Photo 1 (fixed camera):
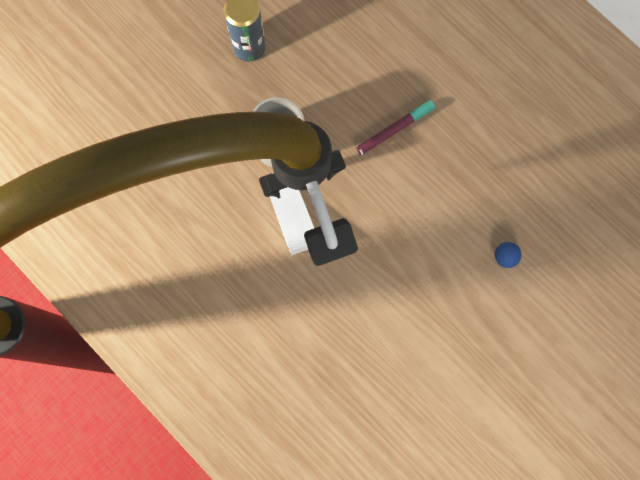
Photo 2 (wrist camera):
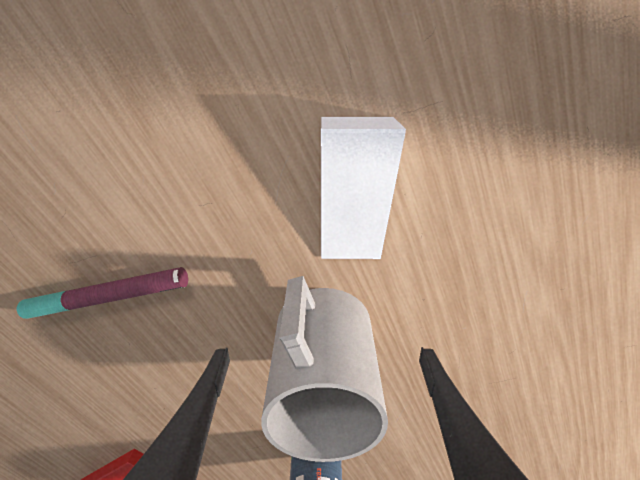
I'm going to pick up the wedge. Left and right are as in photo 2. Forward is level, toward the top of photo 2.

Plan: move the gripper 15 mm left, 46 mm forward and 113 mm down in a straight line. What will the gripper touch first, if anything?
The wedge
